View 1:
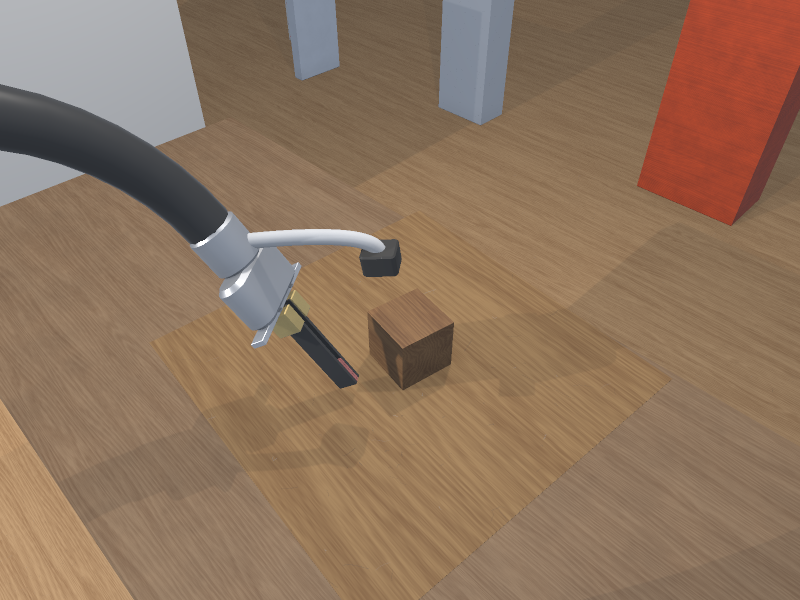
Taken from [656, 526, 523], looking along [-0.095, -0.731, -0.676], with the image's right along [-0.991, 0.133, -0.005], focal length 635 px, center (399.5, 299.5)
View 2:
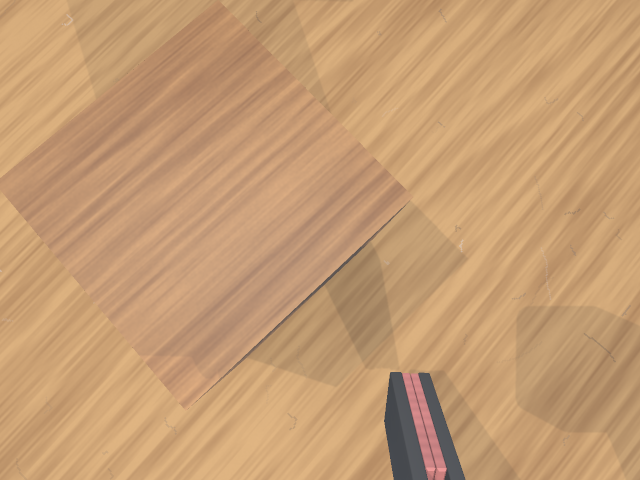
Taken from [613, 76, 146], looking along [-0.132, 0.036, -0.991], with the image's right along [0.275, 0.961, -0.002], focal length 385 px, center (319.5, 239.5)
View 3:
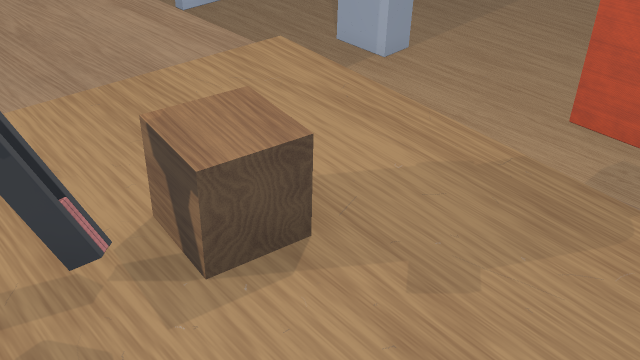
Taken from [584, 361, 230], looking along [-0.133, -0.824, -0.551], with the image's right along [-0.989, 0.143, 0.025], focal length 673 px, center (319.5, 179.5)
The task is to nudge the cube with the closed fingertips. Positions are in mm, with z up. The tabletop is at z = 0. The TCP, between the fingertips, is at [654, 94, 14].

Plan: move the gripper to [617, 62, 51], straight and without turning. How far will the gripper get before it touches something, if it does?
About 46 mm

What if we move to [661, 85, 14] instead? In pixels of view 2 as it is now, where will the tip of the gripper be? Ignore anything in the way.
[386, 428]

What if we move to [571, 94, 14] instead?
[335, 164]
